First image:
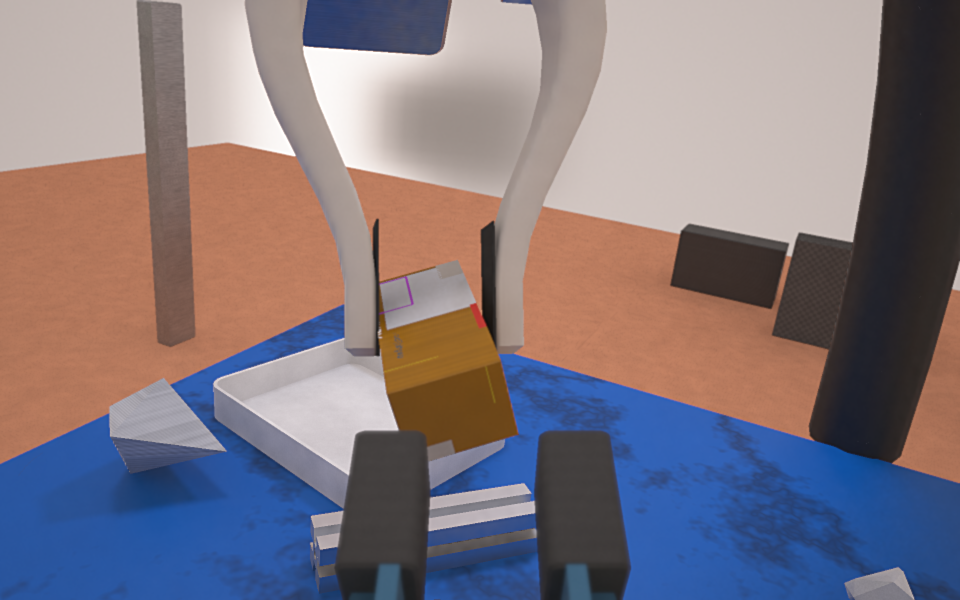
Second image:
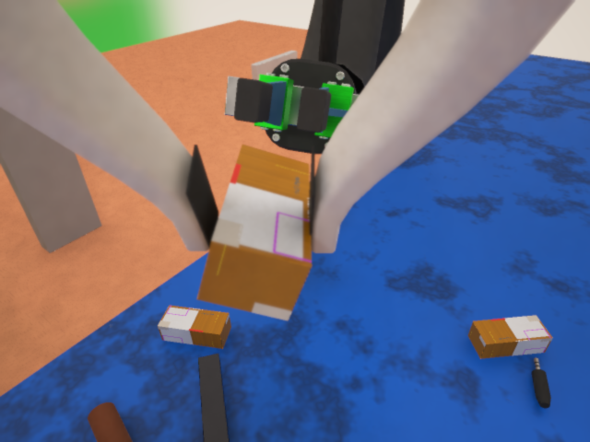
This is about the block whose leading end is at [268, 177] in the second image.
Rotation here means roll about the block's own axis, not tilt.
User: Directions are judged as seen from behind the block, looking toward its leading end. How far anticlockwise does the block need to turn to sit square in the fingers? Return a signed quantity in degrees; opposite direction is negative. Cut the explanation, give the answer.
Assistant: 17
